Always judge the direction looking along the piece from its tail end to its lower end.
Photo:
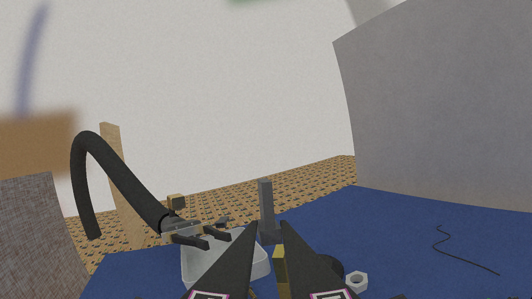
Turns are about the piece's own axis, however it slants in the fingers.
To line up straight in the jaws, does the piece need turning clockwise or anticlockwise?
Clockwise
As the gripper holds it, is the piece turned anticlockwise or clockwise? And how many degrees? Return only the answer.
Anticlockwise, 11°
